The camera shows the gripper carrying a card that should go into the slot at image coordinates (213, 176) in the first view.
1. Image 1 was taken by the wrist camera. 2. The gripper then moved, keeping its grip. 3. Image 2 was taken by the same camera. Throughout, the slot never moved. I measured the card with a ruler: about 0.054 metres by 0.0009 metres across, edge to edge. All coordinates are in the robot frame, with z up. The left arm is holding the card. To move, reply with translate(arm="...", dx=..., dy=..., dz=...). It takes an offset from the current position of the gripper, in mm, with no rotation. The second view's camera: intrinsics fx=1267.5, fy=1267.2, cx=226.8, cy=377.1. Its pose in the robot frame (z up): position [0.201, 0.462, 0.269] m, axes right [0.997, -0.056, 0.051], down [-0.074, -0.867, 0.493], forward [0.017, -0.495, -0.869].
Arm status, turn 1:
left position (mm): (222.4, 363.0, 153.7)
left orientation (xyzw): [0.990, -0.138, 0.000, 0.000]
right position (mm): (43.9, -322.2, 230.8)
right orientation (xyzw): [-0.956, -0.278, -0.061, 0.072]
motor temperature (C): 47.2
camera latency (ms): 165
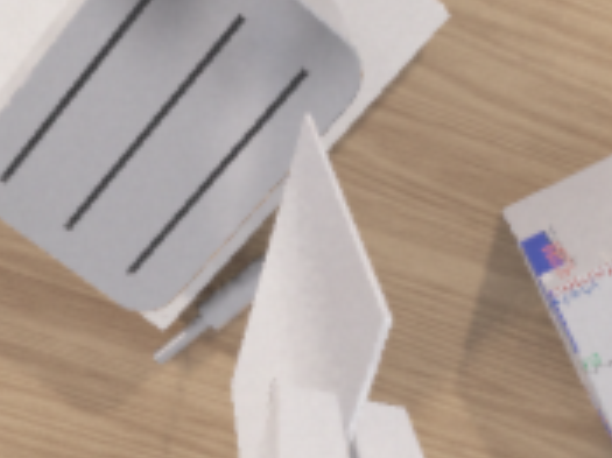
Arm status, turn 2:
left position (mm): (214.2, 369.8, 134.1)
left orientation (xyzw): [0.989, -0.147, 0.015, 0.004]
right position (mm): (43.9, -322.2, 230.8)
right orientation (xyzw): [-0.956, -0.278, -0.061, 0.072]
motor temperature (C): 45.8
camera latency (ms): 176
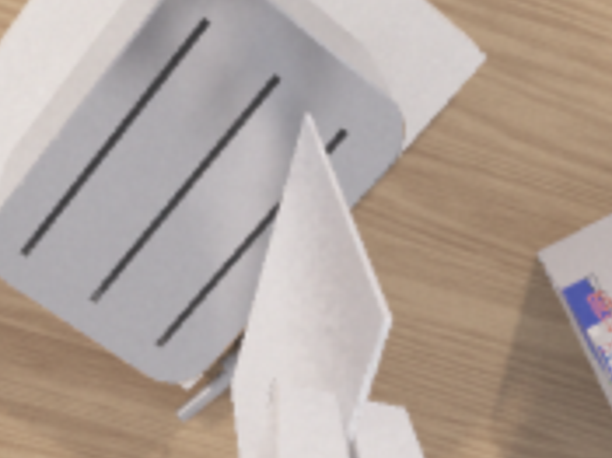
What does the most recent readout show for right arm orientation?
[-0.956, -0.278, -0.061, 0.072]
